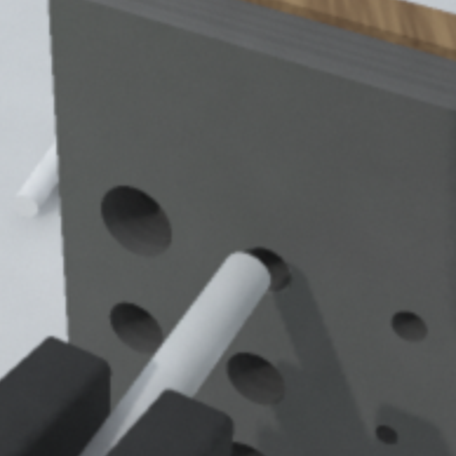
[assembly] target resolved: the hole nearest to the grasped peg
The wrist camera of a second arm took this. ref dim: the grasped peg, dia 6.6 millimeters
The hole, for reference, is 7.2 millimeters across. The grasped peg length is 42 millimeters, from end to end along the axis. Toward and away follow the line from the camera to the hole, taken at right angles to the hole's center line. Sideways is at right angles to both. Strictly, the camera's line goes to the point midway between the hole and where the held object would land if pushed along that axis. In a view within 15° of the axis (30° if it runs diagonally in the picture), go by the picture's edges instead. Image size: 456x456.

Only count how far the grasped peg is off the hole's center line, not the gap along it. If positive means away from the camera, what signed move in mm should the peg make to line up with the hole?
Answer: +4.6 mm
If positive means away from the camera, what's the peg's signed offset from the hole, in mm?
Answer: -4.6 mm
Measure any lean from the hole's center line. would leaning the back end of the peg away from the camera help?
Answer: no
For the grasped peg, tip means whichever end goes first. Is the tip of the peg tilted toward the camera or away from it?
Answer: toward
